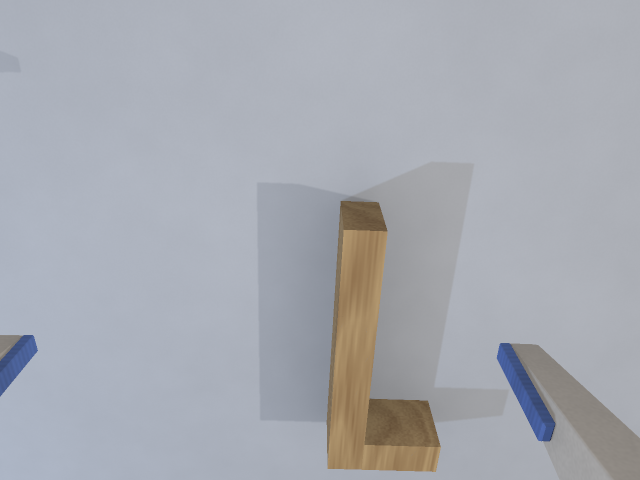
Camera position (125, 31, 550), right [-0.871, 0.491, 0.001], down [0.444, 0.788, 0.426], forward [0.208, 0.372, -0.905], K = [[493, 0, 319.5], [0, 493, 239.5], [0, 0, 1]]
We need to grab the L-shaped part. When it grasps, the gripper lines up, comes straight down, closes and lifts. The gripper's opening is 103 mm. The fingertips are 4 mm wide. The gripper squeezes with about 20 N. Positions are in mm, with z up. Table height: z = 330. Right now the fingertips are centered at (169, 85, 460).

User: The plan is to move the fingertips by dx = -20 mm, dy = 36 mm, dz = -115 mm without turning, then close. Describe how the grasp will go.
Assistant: It's held firmly, and lifts cleanly.

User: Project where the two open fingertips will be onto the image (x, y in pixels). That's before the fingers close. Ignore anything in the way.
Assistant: (258, 225) and (484, 229)

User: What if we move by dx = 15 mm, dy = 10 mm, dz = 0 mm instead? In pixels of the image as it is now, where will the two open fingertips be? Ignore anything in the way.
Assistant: (19, 396) and (453, 403)

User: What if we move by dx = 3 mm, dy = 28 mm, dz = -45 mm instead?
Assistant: (162, 323) and (475, 328)

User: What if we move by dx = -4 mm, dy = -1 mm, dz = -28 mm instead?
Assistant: (98, 270) and (476, 277)

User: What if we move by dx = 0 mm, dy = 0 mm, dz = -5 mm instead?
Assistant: (46, 329) and (490, 336)

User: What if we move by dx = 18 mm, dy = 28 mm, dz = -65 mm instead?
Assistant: (144, 307) and (422, 312)

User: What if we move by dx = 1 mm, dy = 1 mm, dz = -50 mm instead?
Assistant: (118, 248) and (444, 254)
